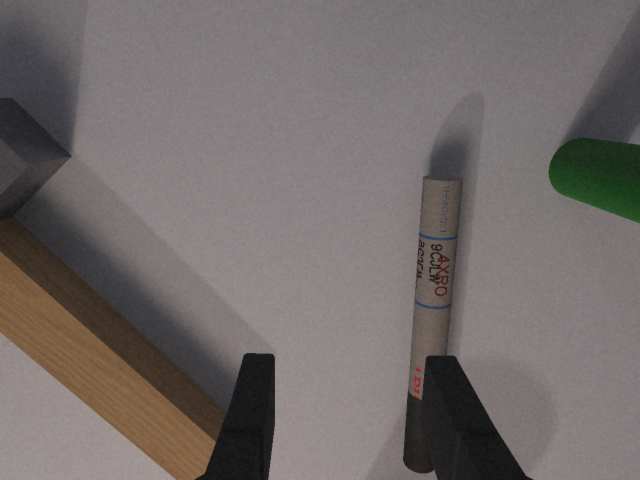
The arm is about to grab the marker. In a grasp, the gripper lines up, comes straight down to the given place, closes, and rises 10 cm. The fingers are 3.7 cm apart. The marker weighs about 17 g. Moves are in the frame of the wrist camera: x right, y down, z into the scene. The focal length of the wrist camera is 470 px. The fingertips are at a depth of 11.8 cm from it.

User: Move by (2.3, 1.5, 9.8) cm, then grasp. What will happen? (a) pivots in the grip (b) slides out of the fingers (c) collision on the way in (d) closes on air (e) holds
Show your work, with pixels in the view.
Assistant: Open fingertips: (345, 353) and (425, 354)
Their height above the table: 0.7 cm
Way in: a finger hits the marker at (434, 345).
Answer: c

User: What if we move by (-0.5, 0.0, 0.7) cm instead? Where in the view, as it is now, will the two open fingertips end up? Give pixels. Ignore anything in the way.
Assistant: (257, 381) and (397, 383)

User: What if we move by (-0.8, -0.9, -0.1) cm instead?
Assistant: (244, 356) and (392, 358)

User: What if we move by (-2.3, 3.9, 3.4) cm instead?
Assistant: (214, 478) and (329, 479)

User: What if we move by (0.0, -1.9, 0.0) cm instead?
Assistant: (275, 314) and (422, 316)

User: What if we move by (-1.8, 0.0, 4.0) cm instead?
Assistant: (232, 352) and (342, 353)

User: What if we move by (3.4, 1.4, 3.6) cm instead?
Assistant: (390, 396) and (503, 397)
